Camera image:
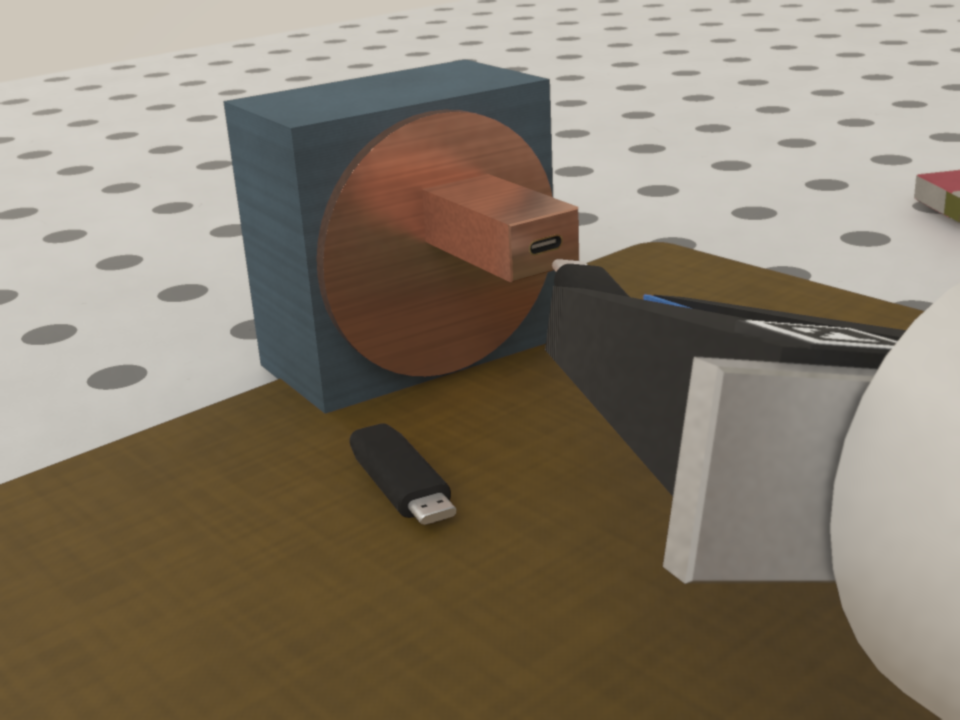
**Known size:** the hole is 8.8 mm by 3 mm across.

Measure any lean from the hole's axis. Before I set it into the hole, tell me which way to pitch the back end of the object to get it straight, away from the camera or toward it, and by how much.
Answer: Away from the camera by 13°
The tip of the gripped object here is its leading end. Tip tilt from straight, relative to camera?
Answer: 13° away from the camera.
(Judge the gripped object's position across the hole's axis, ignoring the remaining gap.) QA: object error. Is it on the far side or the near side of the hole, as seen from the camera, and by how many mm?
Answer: Far side, 2 mm
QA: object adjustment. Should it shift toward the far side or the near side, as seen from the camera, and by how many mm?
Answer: Near side, 2 mm
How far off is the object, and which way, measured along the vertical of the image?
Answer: 2 mm toward the bottom
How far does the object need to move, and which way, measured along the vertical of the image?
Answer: 2 mm toward the top
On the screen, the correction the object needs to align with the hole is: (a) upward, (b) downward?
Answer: (a) upward
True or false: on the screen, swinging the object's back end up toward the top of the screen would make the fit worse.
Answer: False
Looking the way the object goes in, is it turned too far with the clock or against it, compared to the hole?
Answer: With it
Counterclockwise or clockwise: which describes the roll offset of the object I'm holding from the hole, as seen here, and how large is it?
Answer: Clockwise, 13°.
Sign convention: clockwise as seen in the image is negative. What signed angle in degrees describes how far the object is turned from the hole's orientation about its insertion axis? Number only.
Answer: -13
